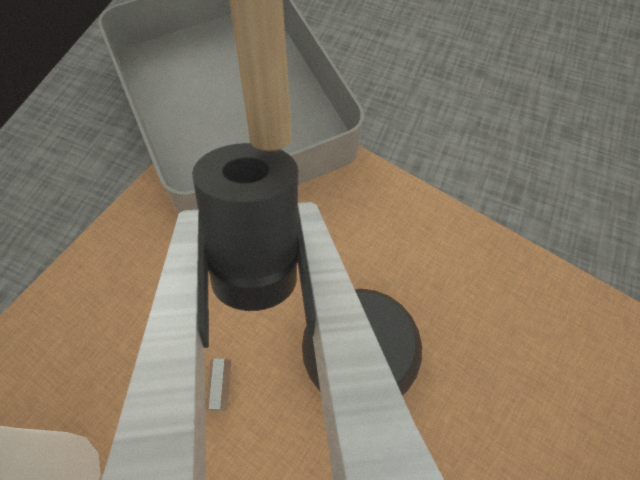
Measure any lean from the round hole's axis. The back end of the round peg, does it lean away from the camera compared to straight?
No

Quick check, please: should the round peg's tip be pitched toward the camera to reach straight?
Yes

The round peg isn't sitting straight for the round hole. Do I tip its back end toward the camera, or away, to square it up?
Away

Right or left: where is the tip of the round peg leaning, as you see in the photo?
right

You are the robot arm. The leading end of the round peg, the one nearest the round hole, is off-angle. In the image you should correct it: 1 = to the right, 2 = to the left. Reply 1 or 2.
2

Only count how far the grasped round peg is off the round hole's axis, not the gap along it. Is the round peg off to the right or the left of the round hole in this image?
The right

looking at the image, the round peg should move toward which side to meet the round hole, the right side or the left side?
the left side

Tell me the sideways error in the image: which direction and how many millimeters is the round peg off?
Right, 3.8 mm

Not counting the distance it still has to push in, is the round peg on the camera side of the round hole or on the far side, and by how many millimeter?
On the far side, 4.5 mm.
